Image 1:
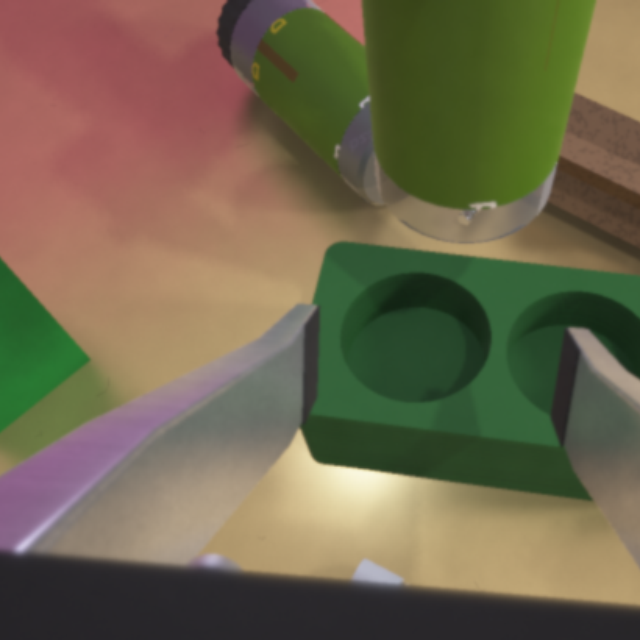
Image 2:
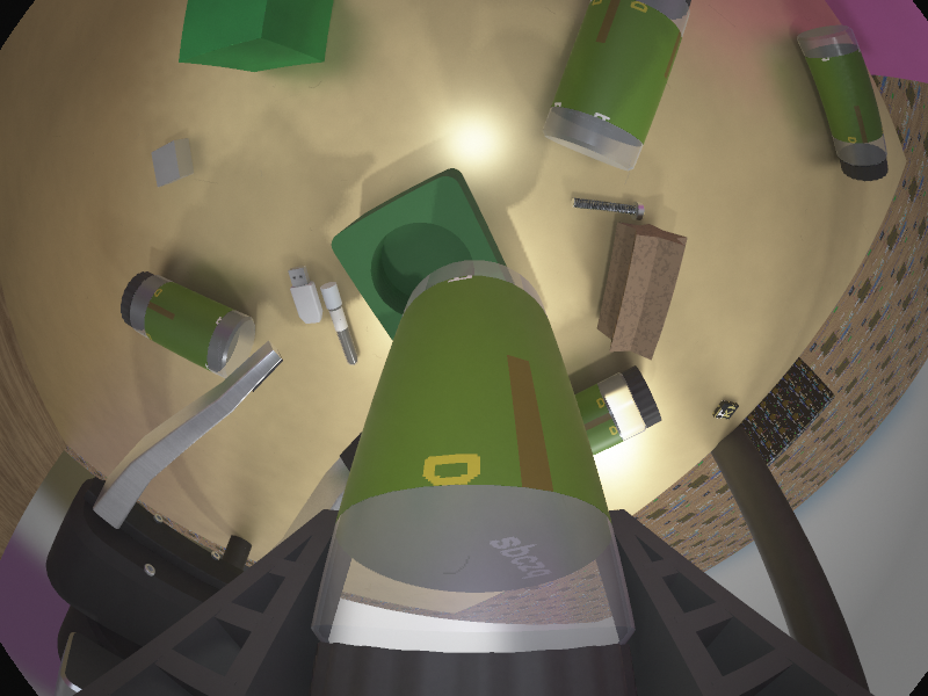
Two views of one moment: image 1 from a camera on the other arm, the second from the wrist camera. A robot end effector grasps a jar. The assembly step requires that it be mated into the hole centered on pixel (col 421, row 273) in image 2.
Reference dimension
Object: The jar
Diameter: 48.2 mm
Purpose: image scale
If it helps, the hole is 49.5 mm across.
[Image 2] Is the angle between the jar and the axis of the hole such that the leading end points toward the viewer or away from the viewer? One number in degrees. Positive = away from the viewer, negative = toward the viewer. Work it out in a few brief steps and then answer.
Leading end at (474, 324)
50 mm back along its center line: (474, 436)
If it were straight, that would be at (475, 436)
The difference has a component of 0.1 px away from the viewer
At about 2.97 px/mm, that's 0.1 / 2.97 = 0.0 mm
Its tail end leans asin(0.0 / 50) = 0° that way
Final answer: 0

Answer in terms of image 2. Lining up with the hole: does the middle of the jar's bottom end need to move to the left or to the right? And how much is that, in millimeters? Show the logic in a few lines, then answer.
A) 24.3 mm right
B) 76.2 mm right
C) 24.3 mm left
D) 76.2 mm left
Leading end at (474, 324), hole at (421, 273)
Gap along the axis ≈ 48.7 mm
Pushed straight in, it lands at (474, 272)
Its miss has a component of 51.9 px to the right
Scale that way ≈ 2.14 px/mm
Offset = 51.9 / 2.14 = 24.3 mm
Final answer: C

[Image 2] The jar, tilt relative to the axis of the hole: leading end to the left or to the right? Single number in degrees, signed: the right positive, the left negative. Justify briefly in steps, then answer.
Leading end at (474, 324)
50 mm back along its center line: (474, 436)
If it were straight, that would be at (475, 436)
The difference has a component of 0.9 px to the left
At about 4.37 px/mm, that's 0.9 / 4.37 = 0.2 mm
Its tail end leans asin(0.2 / 50) = 0° that way
Final answer: 0

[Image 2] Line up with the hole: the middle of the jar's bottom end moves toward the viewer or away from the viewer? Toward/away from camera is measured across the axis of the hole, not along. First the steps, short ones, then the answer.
Image 2: leading end at (474, 324), hole at (421, 273)
Image 1: leading end at (463, 178), hole at (415, 334)
Let g be the gap along the axis, d the offset away from image 2's camera, and s the offset to the right in image 2
s ≈ 24.2 mm
In image 2 it looks 10.2 mm out along the axis: 0.39 g + 0.9 d - 0.17 s = 10.2
In image 1 it looks 42.9 mm out along the axis: 0.51 g - 0.61 d + 0.6 s = 42.9
Solving: g = 49.2 mm, d = -5.4 mm
Final answer: Away
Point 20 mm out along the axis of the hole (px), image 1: (415, 299)
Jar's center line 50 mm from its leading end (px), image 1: (476, 8)
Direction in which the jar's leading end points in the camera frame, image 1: [0.00, 0.45, 0.89]
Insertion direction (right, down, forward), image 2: [0.00, -0.55, 0.83]
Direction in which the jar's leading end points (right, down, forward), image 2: [0.01, -0.55, 0.83]
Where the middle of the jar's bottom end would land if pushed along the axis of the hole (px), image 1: (455, 281)

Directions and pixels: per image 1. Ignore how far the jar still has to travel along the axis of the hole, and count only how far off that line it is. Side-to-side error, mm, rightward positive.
12.4 mm
